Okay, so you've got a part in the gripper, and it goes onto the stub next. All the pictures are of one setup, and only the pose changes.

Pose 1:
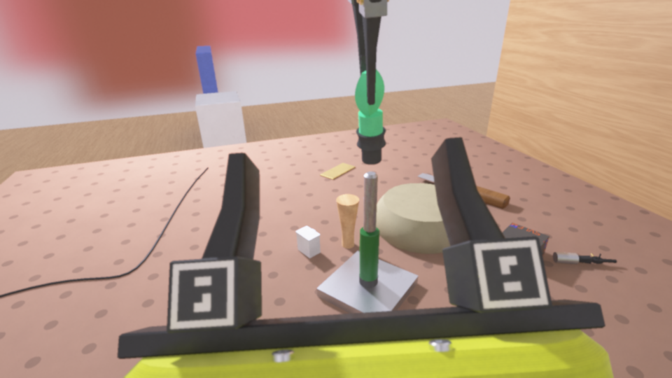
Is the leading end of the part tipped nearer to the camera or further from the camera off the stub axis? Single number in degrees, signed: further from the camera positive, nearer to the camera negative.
9
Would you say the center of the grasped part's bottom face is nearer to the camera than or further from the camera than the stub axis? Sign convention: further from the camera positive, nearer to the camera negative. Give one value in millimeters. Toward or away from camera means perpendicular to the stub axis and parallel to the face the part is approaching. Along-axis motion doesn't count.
2.7
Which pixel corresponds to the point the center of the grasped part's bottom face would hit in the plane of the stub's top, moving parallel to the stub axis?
(371, 171)

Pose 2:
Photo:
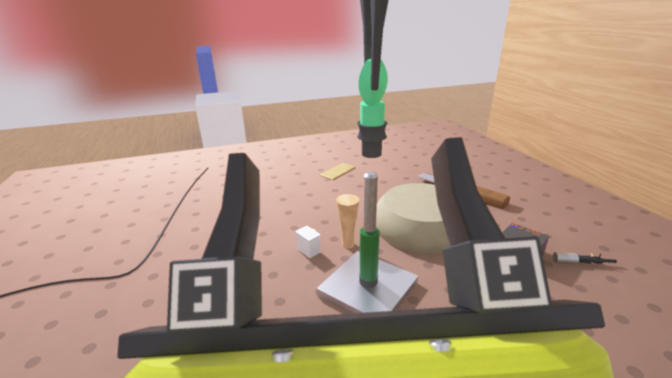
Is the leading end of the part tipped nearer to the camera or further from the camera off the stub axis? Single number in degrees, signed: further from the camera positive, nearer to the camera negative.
0
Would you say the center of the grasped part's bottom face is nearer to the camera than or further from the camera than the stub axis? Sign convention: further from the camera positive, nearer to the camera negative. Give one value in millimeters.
0.0
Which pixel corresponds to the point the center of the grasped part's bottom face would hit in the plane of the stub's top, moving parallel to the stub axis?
(371, 173)

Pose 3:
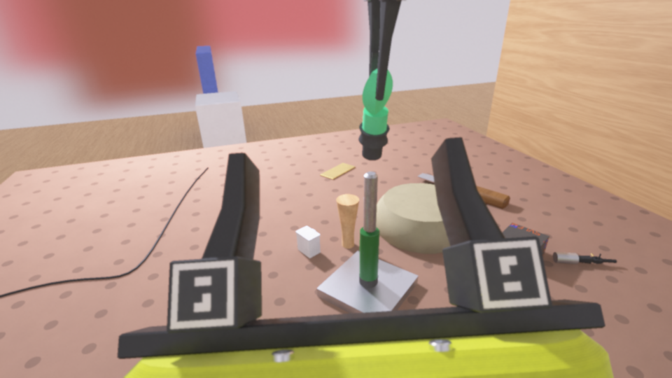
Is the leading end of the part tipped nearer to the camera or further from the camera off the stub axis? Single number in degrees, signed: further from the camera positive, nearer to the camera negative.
17
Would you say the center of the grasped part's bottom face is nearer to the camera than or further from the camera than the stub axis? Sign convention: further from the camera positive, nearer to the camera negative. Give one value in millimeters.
3.8
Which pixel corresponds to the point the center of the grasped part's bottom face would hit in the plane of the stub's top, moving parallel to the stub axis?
(371, 171)
